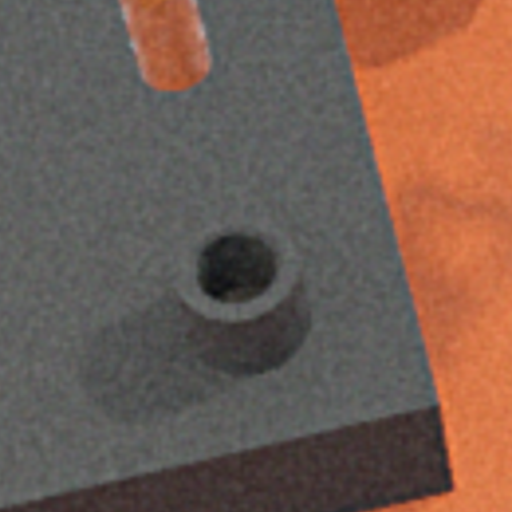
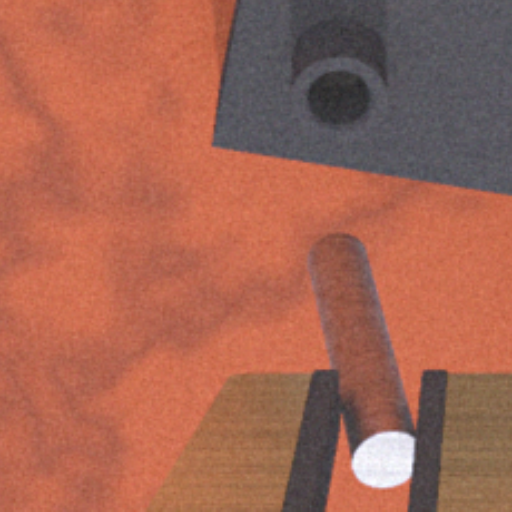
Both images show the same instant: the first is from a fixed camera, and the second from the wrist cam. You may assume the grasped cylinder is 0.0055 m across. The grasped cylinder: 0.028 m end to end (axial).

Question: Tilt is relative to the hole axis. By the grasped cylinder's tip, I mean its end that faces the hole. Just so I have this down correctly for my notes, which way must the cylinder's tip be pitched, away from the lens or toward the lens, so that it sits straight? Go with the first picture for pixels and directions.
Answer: Away
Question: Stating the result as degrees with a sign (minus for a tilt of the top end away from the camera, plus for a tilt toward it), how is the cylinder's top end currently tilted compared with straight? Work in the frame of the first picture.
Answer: -8°
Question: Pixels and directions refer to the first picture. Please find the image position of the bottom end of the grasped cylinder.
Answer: (175,63)
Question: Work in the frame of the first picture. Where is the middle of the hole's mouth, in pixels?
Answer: (235,266)
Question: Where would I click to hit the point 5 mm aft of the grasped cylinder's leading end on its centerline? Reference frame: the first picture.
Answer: (163,20)
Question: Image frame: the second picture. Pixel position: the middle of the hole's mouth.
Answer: (339,100)
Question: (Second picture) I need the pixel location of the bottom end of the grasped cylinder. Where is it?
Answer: (337,257)
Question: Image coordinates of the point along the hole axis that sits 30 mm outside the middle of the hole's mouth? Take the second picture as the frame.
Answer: (337,261)
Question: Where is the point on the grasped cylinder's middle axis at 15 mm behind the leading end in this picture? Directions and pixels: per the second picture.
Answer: (362,358)
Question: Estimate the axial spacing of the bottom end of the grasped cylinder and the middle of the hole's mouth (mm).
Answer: 31
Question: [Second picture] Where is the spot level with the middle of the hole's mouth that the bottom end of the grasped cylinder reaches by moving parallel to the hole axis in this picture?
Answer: (338,90)
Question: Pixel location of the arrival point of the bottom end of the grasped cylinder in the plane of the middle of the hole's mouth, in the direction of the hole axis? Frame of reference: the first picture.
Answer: (223,272)
